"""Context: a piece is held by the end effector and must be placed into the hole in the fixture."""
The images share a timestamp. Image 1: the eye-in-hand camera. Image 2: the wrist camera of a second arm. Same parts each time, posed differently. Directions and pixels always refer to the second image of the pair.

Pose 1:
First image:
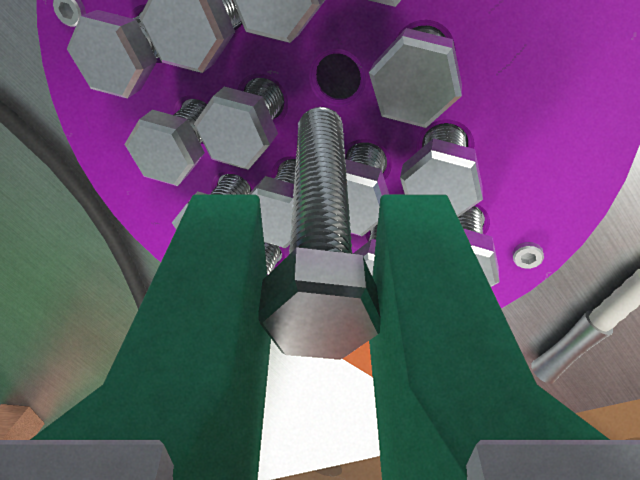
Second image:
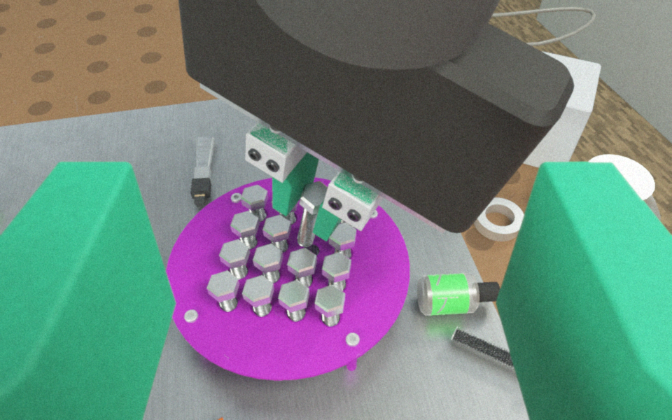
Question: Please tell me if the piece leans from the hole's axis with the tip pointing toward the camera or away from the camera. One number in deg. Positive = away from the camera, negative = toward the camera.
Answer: 12

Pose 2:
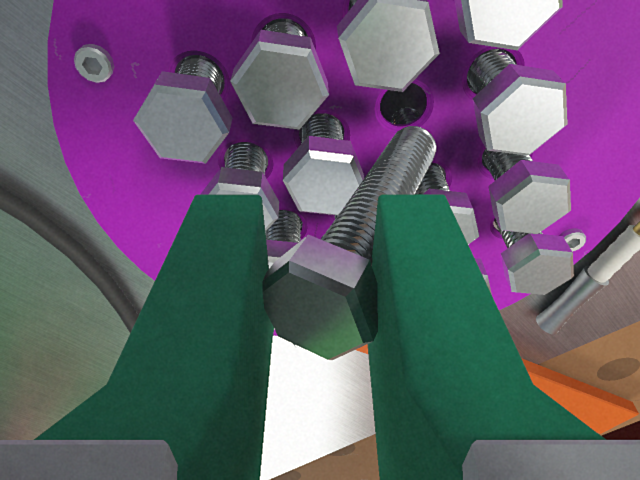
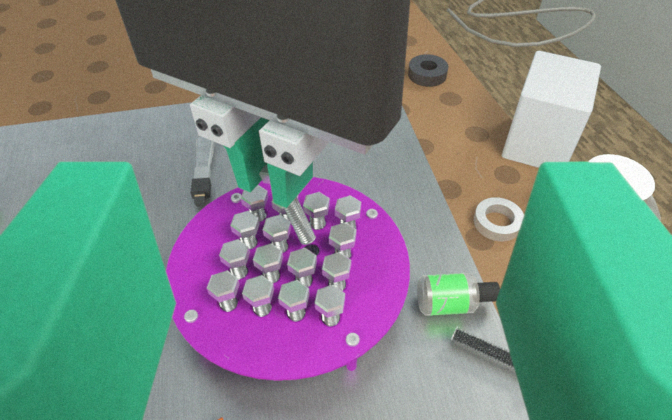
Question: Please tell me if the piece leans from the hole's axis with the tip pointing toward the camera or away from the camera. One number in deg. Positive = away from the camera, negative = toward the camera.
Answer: -18
